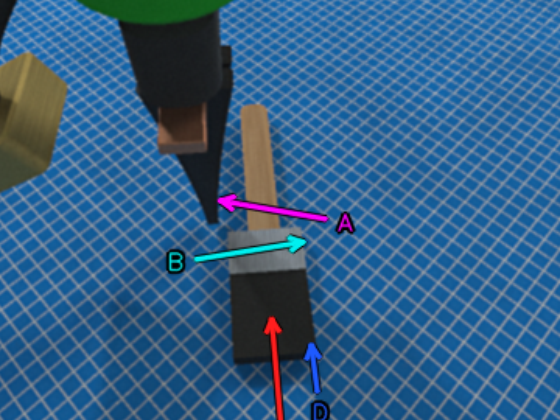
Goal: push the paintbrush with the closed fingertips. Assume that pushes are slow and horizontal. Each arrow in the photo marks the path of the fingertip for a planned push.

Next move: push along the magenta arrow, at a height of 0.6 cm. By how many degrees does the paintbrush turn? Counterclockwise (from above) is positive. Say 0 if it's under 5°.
26
